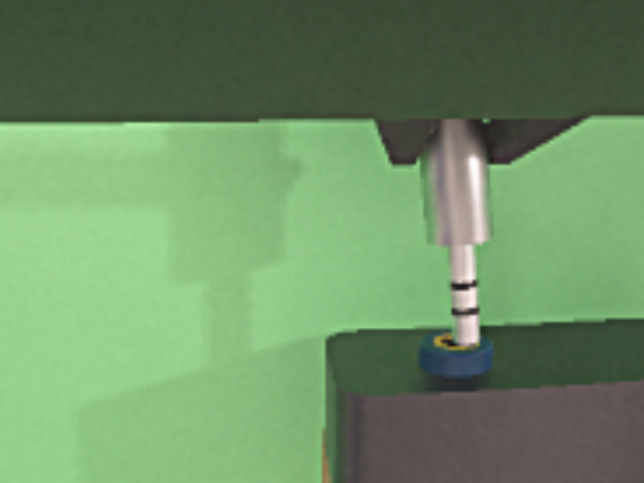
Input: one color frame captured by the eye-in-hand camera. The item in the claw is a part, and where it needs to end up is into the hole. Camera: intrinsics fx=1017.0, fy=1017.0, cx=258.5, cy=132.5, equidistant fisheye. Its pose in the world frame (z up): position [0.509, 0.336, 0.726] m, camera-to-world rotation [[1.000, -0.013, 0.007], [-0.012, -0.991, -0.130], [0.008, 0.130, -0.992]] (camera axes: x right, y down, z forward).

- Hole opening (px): [456, 341]
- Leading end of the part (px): [467, 343]
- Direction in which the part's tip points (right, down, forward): [0.10, 0.99, 0.07]
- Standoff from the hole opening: 1 mm
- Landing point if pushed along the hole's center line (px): [466, 353]
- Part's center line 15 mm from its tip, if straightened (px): [471, 231]
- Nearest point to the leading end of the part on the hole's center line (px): [456, 332]
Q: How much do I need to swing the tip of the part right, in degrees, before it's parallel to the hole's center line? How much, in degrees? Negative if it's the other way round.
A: -6
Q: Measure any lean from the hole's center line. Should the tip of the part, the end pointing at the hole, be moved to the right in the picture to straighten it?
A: No
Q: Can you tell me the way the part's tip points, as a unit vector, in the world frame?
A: [0.09, -0.99, 0.06]
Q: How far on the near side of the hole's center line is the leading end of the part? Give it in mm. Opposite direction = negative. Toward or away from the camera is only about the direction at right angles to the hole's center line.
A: 4
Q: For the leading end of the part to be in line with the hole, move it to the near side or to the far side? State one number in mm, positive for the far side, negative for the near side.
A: 4
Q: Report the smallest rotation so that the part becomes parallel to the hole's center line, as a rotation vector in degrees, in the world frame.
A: [3, 0, -5]
